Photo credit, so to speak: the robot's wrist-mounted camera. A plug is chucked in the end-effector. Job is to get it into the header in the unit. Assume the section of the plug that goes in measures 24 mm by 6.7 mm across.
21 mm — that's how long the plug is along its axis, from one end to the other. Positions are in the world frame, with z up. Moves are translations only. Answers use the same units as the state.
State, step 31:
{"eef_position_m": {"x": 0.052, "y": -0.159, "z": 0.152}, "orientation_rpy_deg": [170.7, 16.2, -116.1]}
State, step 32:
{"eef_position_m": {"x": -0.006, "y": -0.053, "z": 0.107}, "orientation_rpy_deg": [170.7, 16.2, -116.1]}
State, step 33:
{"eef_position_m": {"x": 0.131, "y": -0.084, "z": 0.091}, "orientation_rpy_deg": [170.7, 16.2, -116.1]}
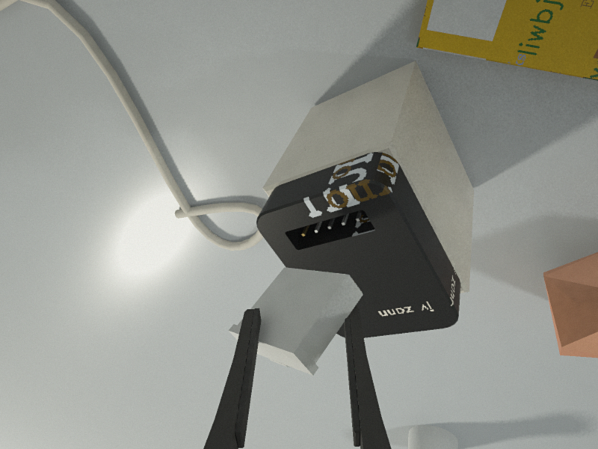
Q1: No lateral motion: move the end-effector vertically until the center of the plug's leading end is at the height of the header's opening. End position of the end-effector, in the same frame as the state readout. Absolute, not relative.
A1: {"x": 0.131, "y": -0.084, "z": 0.076}
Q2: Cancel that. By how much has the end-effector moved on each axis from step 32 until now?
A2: {"x": 0.137, "y": -0.031, "z": -0.016}
